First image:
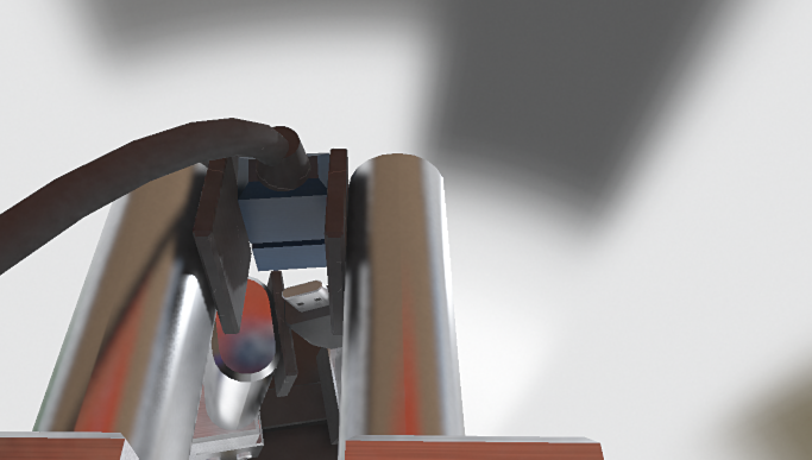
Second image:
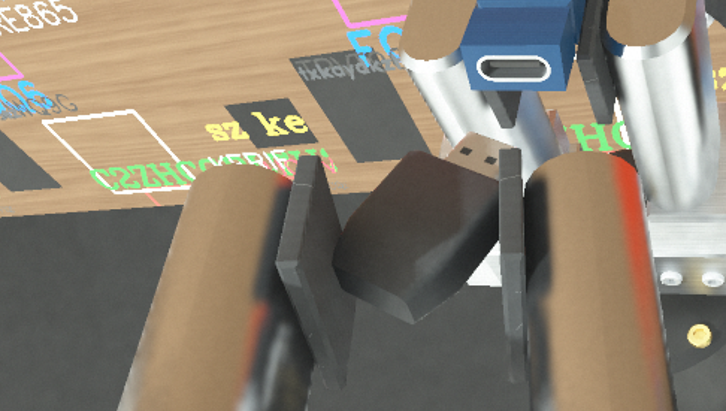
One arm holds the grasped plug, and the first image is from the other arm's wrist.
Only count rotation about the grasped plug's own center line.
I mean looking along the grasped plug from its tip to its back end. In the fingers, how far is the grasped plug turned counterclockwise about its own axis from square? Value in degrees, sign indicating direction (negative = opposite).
-8
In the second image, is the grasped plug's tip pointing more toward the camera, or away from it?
Away
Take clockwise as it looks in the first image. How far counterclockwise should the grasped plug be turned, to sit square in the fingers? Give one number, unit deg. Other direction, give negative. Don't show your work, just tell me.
8
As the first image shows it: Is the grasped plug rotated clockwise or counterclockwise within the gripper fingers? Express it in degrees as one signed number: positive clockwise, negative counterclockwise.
8
